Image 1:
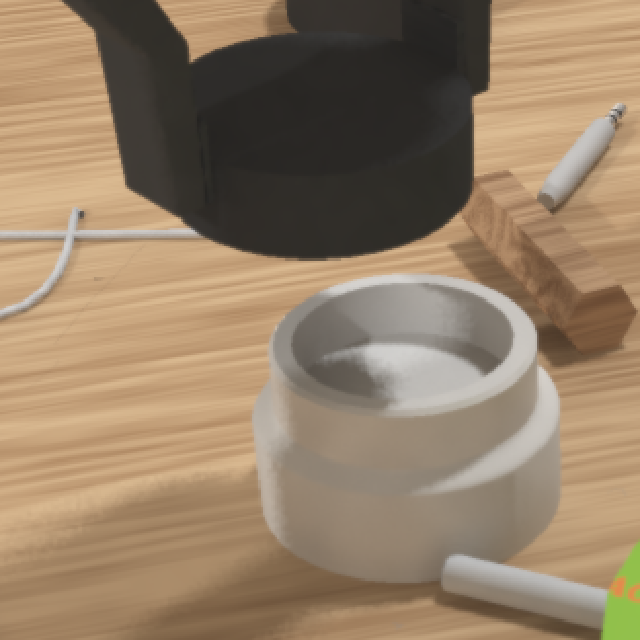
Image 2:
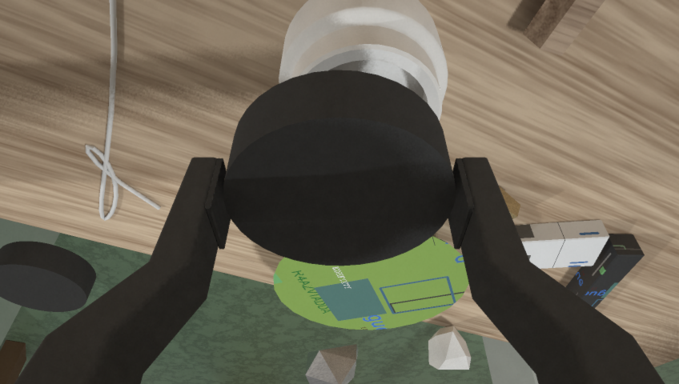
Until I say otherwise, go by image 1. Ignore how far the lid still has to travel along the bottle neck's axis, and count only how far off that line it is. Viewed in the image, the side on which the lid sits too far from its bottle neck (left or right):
Left
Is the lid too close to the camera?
No.
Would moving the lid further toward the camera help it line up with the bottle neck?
Yes
